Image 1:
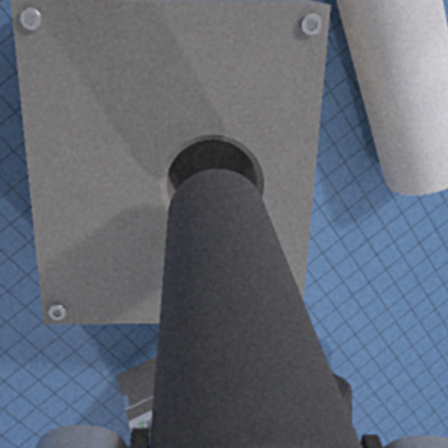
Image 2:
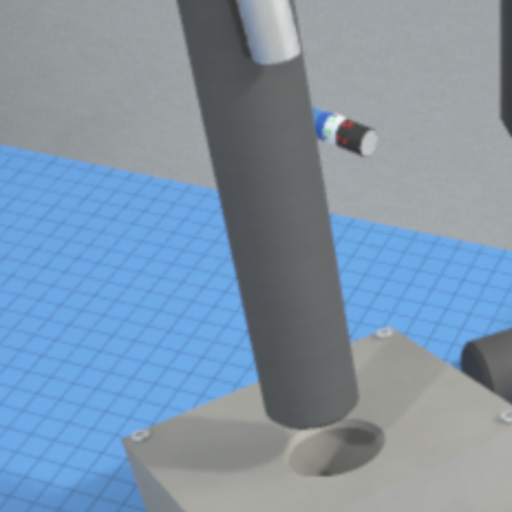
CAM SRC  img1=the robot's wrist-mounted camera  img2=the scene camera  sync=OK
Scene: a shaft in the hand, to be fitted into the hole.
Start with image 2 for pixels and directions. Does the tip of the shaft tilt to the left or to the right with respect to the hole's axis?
Left

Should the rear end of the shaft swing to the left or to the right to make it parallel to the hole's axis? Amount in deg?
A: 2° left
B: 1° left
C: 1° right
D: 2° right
A

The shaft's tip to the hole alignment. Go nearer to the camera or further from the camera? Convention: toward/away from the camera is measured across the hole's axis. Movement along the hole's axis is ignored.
Further

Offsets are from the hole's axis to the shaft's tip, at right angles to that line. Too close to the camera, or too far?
Too close.

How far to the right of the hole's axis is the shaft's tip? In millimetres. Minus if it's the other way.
-3

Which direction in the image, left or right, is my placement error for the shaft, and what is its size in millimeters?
Left, 3 mm
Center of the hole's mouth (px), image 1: x=212, y=186
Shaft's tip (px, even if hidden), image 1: x=216, y=214
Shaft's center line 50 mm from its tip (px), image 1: x=226, y=282
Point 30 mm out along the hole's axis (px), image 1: x=216, y=219
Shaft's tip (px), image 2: x=313, y=408
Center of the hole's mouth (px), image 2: x=333, y=447
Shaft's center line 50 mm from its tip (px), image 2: x=284, y=256
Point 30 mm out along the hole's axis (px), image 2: x=313, y=364
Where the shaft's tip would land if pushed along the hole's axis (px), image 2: x=323, y=452
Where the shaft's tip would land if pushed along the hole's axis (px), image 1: x=214, y=197
